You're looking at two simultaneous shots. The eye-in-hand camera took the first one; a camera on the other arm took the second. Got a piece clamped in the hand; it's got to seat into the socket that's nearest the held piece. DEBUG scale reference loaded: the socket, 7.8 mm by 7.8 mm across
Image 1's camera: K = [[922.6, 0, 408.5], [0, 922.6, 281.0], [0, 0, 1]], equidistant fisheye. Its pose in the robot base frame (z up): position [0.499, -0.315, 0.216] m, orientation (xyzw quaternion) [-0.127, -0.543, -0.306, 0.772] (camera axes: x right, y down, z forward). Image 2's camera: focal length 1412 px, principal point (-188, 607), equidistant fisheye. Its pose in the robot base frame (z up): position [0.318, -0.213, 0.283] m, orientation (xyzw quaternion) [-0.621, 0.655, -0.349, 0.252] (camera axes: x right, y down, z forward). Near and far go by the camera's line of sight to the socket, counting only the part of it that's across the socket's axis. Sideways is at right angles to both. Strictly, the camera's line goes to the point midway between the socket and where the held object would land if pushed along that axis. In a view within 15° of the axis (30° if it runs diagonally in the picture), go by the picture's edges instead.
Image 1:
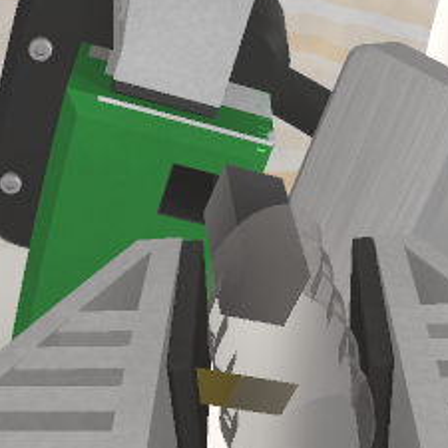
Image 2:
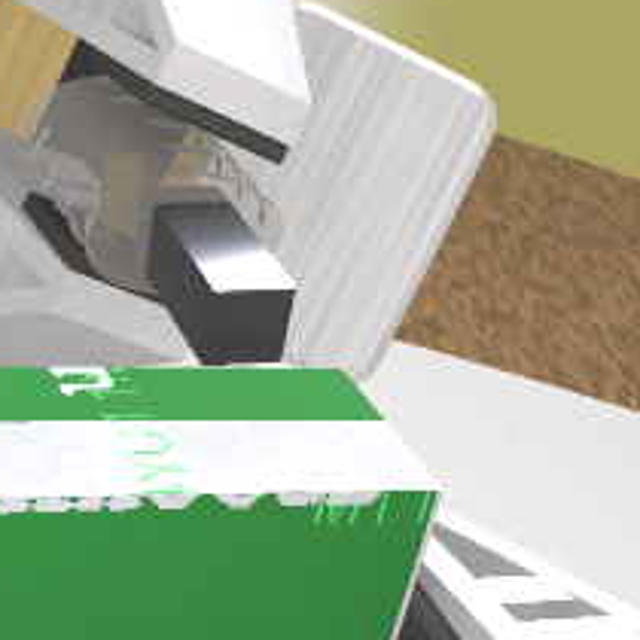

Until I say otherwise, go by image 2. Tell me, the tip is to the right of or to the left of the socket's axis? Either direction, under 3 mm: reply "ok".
right
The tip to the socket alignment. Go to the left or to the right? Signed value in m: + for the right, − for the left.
-0.0100
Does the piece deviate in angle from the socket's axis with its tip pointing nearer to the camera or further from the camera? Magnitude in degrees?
6.0° further
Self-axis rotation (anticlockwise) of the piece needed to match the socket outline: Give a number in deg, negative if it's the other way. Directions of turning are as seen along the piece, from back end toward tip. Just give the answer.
3.5
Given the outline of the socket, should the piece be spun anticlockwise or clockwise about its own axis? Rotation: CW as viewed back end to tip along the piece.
anticlockwise
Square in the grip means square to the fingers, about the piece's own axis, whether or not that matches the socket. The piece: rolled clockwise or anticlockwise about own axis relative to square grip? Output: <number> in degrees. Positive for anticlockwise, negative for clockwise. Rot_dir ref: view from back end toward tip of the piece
-23.5
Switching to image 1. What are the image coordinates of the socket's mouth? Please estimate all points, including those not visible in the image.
(194, 196)
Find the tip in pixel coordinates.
(242, 194)
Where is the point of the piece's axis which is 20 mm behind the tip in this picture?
(268, 310)
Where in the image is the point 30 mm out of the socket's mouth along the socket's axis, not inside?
(191, 344)
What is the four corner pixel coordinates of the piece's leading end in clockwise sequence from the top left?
(225, 161), (282, 176), (259, 224), (203, 211)
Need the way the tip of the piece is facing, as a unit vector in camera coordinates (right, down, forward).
[-0.26, -0.65, 0.72]
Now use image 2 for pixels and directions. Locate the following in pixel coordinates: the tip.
(250, 328)
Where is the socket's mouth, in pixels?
(178, 458)
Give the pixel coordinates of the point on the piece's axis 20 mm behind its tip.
(167, 210)
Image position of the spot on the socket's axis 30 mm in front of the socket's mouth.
(66, 281)
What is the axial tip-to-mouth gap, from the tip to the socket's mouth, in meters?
0.0148
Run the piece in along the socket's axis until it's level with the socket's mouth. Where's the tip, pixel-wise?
(325, 421)
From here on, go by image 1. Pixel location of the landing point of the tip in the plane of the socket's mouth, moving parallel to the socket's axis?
(239, 133)
